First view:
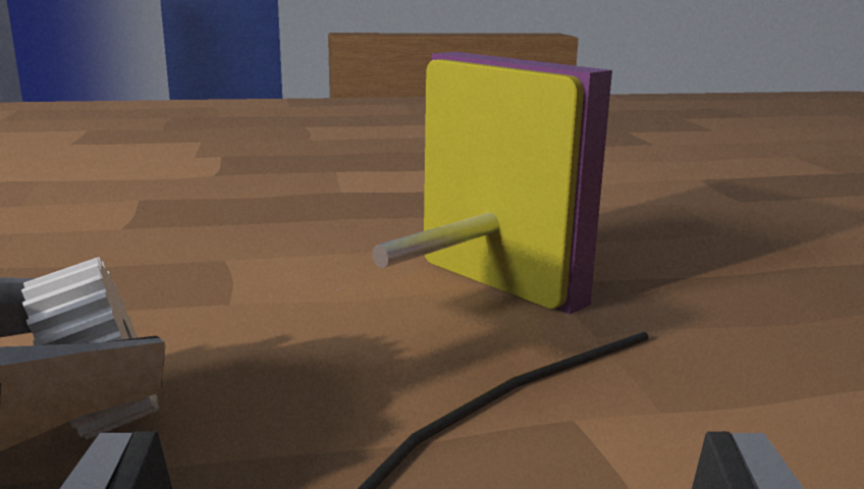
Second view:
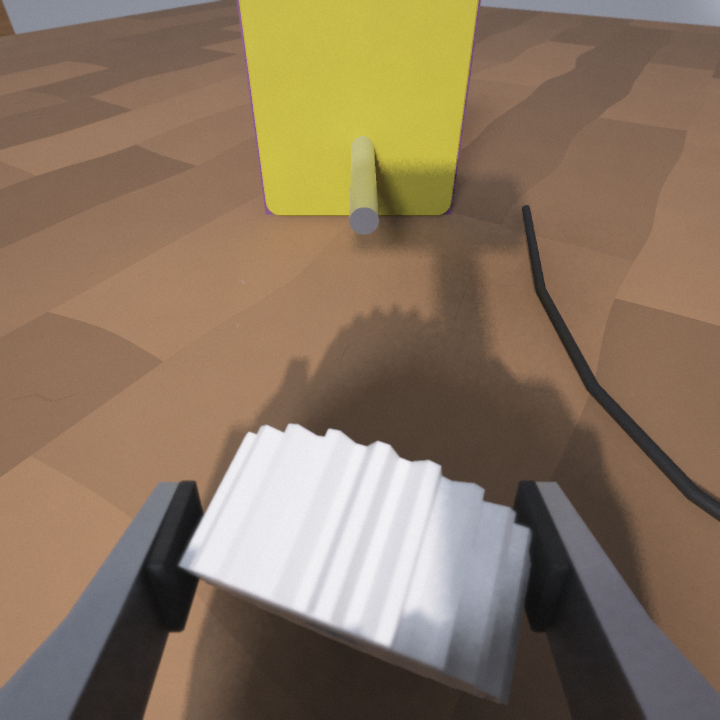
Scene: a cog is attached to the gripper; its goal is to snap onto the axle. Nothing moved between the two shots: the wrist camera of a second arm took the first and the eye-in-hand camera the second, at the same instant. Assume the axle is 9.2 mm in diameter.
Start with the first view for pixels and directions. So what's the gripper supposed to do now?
Swing the cog's tail end 4.0° up in the image and 24.5° closer to the camera, pivoting on its leading end. Shift the cog 1.5 mm farther from the camera. Then push it straight on.
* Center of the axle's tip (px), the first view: (380, 256)
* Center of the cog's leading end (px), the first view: (128, 333)
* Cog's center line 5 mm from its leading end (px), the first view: (111, 340)
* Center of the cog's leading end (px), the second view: (378, 501)
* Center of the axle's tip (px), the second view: (364, 221)
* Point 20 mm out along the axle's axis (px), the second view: (364, 254)
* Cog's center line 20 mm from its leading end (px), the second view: (334, 633)
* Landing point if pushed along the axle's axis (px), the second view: (368, 220)
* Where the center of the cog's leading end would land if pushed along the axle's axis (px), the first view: (382, 256)
